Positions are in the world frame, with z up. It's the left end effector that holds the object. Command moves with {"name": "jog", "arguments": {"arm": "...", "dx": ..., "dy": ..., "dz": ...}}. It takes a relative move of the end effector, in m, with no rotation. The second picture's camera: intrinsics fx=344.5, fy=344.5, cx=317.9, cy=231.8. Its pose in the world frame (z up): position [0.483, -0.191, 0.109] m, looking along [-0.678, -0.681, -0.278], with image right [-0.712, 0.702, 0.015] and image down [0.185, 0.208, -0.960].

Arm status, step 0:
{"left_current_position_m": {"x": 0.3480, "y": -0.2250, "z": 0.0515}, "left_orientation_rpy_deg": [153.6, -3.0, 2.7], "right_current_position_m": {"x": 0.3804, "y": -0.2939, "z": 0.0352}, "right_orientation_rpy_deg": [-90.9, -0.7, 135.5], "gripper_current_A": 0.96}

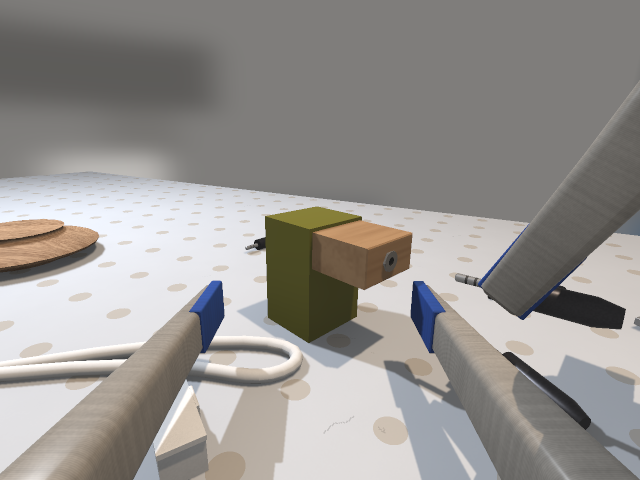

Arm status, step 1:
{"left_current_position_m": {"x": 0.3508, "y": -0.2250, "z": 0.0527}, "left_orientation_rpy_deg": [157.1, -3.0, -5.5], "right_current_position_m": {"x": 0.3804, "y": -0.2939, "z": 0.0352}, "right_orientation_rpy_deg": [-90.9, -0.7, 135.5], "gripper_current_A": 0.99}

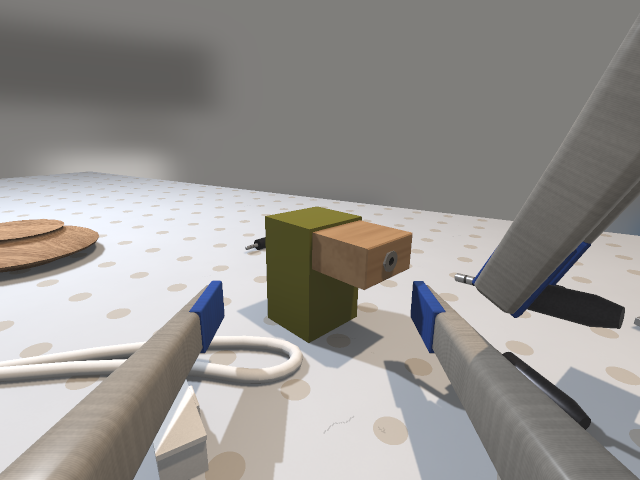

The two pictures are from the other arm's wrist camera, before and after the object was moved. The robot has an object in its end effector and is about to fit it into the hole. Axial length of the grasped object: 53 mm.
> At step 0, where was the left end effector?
{"x": 0.3480, "y": -0.2250, "z": 0.0515}
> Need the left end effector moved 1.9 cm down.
{"name": "jog", "arguments": {"arm": "left", "dx": 0.0000, "dy": 0.0000, "dz": -0.0190}}
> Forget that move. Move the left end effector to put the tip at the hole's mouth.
{"name": "jog", "arguments": {"arm": "left", "dx": 0.0034, "dy": -0.0293, "dz": -0.0006}}
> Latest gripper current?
0.99 A
